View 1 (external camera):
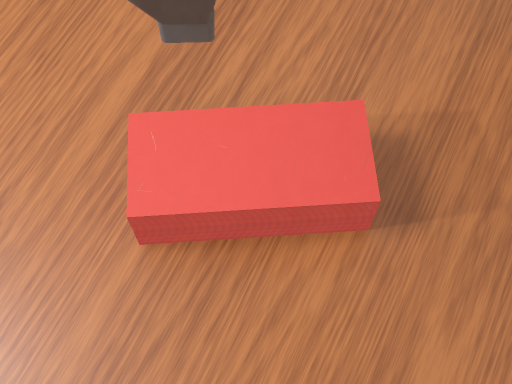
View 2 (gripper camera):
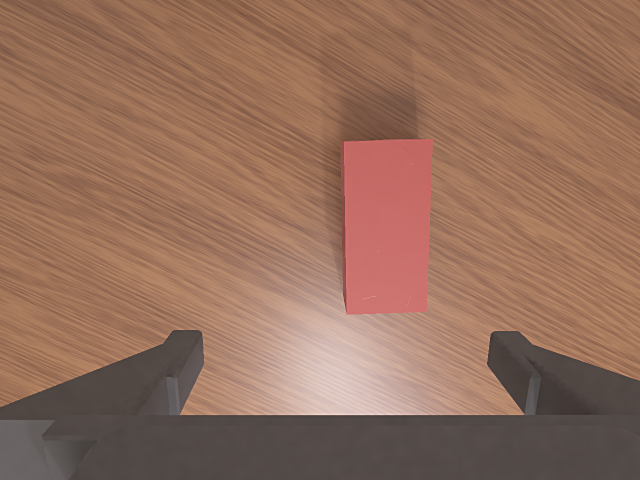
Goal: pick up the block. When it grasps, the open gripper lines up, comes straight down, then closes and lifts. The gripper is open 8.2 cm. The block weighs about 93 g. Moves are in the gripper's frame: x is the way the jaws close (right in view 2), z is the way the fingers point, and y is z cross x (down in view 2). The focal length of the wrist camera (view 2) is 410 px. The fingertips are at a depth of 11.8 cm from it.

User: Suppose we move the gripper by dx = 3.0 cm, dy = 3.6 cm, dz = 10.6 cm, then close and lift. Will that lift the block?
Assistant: No
